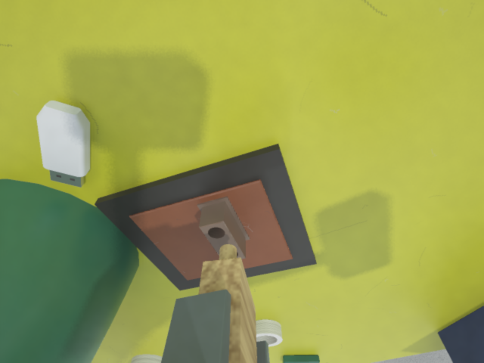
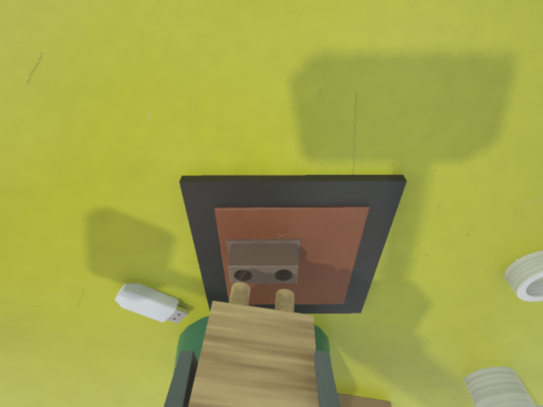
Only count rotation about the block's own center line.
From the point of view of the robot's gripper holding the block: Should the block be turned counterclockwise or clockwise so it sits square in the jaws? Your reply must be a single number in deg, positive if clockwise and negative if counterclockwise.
-10
